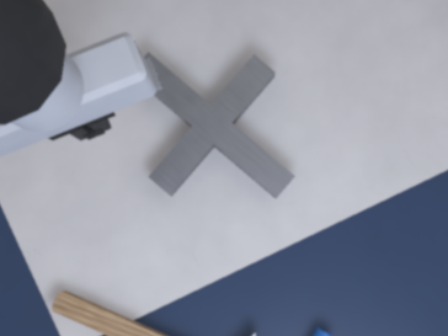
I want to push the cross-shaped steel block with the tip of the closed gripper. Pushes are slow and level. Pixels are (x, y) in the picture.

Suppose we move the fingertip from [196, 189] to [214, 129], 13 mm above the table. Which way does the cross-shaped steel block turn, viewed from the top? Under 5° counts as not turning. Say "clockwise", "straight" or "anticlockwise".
straight
